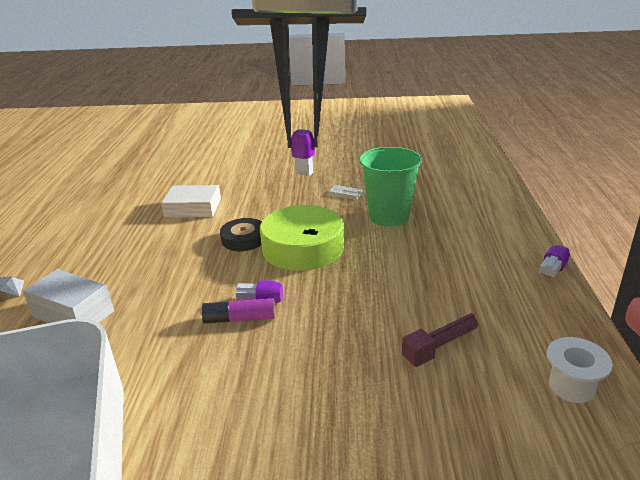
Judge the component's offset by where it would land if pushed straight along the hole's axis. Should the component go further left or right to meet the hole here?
right
